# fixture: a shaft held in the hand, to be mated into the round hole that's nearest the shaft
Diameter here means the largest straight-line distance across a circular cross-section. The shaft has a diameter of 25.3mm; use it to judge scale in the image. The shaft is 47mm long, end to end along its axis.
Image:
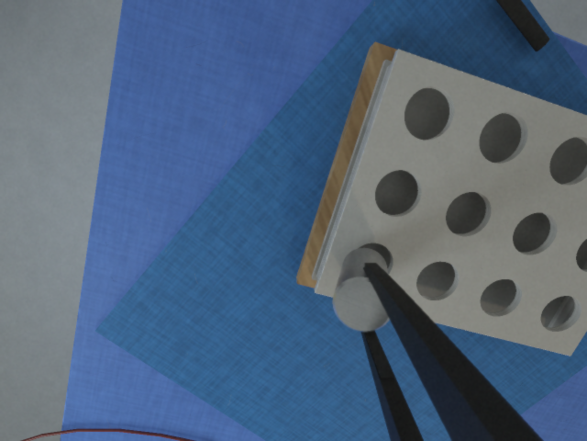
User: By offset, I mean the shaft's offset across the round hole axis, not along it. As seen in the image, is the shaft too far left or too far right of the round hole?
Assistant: Too far left
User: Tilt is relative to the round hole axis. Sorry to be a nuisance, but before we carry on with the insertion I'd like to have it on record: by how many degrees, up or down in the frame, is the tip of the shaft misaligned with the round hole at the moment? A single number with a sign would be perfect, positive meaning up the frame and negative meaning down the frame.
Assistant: -4°
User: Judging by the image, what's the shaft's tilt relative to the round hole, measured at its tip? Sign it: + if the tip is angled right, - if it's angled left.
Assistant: 17°
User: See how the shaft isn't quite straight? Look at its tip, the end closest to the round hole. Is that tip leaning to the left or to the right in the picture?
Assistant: Right
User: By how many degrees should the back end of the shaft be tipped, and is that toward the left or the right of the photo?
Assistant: 17°, toward the right.
